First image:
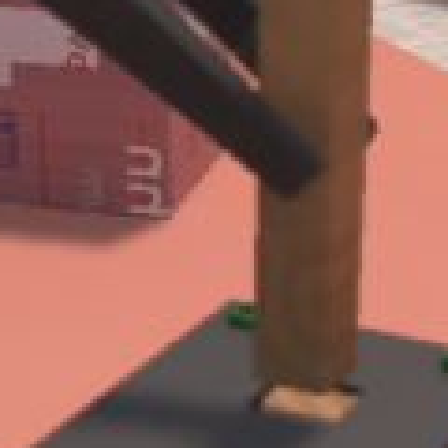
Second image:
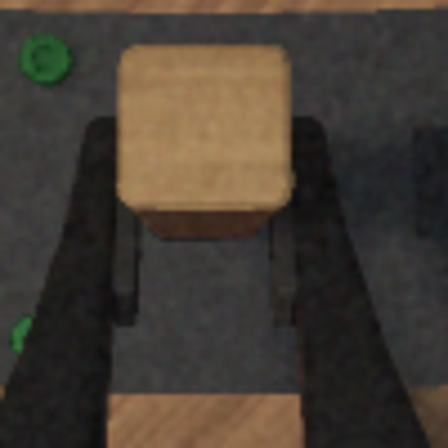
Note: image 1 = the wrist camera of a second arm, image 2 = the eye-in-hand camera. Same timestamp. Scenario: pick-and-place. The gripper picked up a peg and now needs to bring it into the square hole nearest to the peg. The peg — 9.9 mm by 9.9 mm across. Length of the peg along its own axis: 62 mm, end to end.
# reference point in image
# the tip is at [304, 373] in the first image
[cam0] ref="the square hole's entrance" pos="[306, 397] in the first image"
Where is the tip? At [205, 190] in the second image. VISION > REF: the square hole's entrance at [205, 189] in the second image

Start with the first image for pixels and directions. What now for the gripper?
It's lined up and straight, so push it straight in.
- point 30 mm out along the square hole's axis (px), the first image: [312, 157]
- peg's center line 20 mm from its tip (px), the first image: [309, 215]
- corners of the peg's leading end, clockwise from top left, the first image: [252, 380], [287, 351], [355, 367], [323, 397]
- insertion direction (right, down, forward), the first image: [-0.02, 0.92, 0.38]
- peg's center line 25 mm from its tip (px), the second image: [205, 172]
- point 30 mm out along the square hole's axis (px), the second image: [205, 170]
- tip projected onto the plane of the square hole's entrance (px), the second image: [205, 192]
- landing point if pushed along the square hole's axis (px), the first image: [304, 396]
